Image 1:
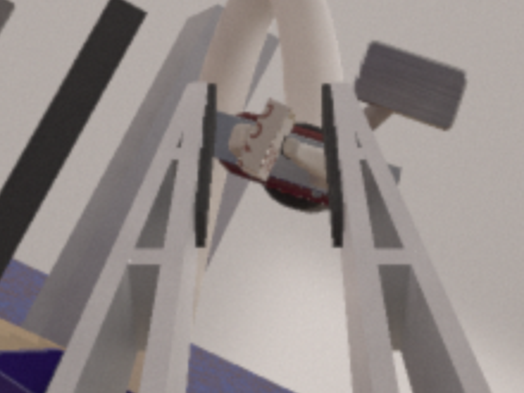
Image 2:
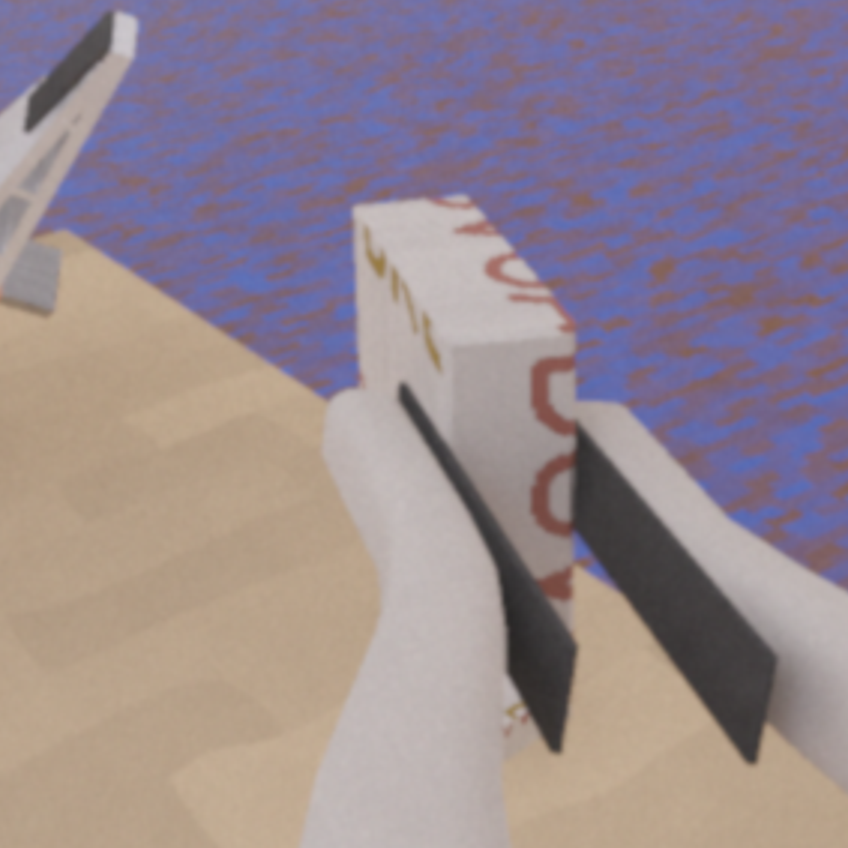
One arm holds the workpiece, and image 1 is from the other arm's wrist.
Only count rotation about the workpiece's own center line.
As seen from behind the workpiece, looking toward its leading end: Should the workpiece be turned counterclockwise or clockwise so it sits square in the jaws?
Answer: clockwise

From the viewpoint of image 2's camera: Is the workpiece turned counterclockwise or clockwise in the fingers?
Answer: counterclockwise

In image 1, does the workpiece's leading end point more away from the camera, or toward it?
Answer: toward

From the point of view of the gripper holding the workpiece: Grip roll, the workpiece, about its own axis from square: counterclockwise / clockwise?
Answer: counterclockwise

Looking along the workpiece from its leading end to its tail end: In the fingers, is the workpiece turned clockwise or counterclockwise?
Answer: clockwise
